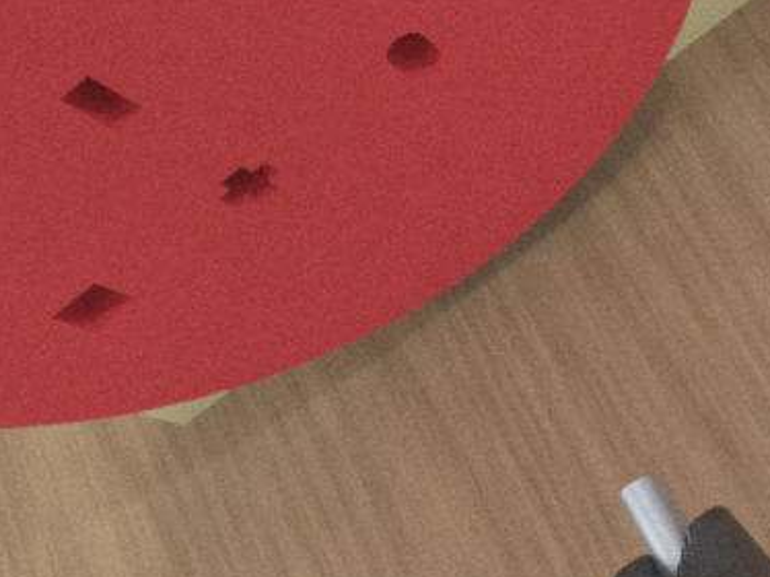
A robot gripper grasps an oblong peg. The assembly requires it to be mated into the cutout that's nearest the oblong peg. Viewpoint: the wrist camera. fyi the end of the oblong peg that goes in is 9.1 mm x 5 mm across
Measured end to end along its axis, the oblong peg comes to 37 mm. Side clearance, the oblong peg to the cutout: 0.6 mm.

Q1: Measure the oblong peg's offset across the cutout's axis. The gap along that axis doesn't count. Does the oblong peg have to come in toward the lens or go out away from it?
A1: in
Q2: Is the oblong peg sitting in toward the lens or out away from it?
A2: out
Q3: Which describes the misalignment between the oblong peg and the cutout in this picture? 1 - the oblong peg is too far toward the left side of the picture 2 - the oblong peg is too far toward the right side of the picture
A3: 1
